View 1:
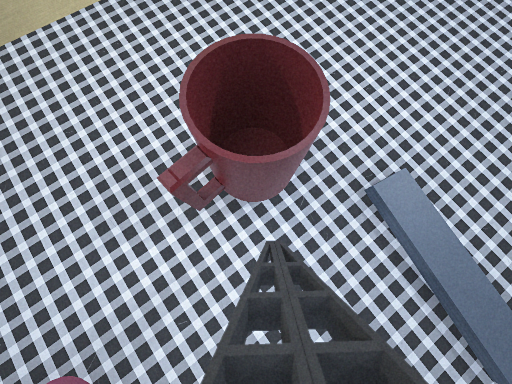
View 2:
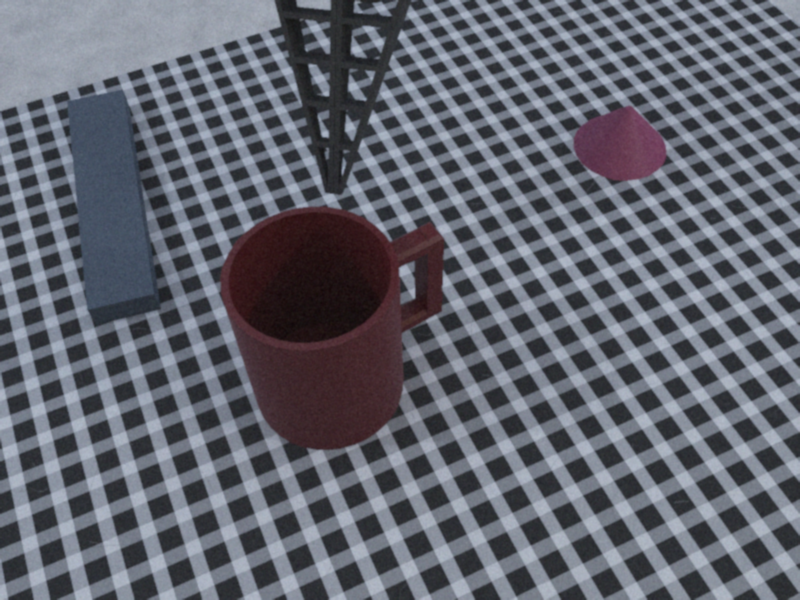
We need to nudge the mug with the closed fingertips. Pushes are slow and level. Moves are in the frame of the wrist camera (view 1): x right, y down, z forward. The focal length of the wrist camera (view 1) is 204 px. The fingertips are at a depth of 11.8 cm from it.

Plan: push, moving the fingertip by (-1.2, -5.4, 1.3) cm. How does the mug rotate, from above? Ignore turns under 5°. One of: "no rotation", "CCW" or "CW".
no rotation
